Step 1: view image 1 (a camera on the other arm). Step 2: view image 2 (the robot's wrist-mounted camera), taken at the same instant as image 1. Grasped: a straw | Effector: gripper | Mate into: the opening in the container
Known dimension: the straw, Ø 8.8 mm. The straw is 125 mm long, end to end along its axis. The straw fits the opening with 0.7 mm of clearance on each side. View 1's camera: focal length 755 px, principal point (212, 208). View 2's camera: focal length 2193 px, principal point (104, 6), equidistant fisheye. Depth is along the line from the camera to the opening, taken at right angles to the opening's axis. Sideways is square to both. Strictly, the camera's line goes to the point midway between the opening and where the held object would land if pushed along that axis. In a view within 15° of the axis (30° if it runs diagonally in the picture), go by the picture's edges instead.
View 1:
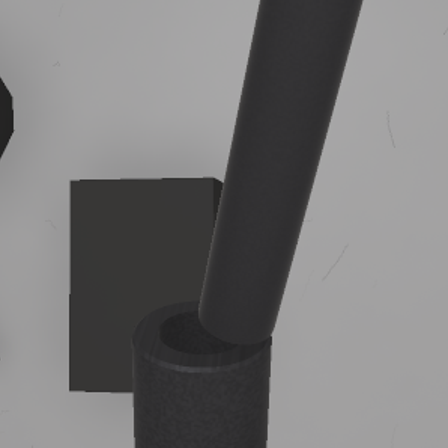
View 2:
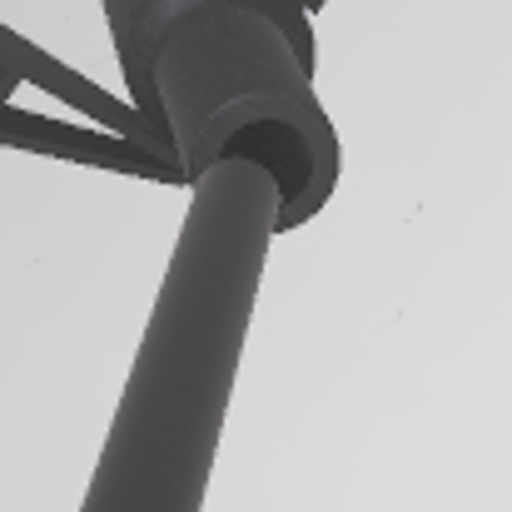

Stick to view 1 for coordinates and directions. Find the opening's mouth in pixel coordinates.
(201, 331)
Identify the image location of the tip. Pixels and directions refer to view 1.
(236, 317)
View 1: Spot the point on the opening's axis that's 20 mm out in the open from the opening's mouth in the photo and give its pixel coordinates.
(203, 163)
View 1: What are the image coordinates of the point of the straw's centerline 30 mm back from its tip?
(295, 67)
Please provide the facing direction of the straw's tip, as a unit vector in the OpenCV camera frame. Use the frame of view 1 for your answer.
[-0.16, 0.84, 0.52]
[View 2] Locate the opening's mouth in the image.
(265, 165)
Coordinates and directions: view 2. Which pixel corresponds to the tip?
(237, 197)
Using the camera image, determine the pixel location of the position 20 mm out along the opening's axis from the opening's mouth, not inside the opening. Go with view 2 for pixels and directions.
(297, 240)
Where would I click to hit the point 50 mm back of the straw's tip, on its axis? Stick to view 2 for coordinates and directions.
(168, 422)
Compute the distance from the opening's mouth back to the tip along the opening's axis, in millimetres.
2.5 mm
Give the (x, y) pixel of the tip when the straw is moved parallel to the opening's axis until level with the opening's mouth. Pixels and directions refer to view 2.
(234, 188)
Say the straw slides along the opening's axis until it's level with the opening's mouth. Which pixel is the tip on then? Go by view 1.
(236, 337)
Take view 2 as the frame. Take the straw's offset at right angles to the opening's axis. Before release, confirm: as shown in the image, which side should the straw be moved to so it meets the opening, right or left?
Right
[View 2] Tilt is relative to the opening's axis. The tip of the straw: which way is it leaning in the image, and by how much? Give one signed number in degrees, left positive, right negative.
-13°
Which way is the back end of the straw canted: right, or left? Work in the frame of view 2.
It's canted left.
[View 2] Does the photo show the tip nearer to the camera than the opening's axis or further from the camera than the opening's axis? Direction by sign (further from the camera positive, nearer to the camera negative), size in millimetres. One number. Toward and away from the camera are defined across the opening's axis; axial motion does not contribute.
1.1
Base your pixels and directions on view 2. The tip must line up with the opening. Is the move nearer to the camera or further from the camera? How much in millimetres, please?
Nearer, 1.1 mm
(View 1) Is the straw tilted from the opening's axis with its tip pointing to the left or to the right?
Left
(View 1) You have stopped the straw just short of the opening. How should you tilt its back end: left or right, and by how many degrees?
Left, 9°
